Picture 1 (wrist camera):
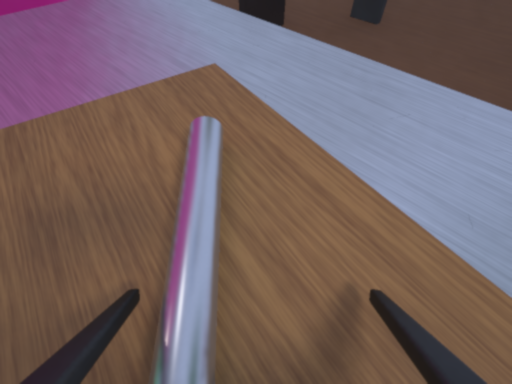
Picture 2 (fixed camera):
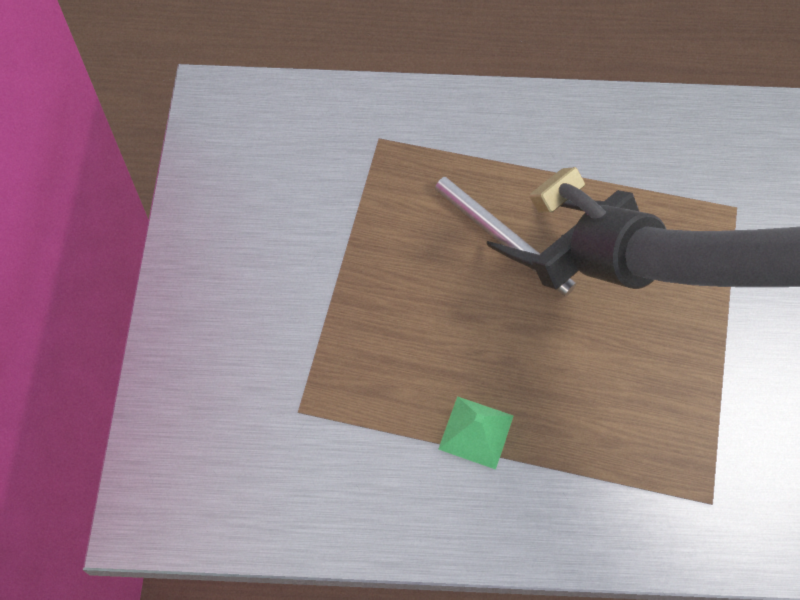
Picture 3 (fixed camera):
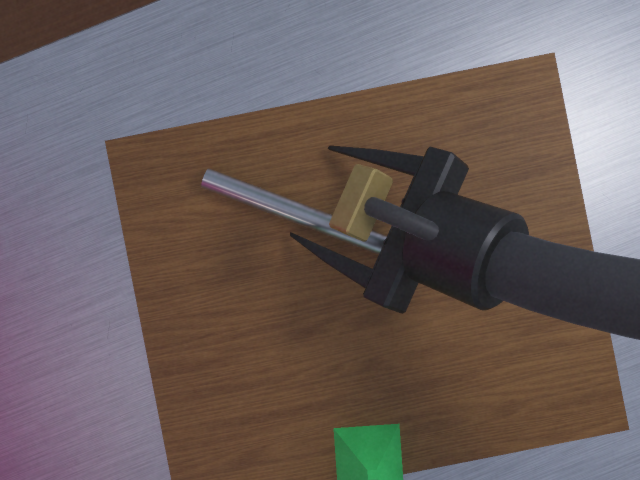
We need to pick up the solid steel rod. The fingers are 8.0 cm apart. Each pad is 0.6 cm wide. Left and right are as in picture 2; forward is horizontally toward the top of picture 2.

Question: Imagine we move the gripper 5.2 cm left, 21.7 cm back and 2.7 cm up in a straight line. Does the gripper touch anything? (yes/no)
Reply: yes
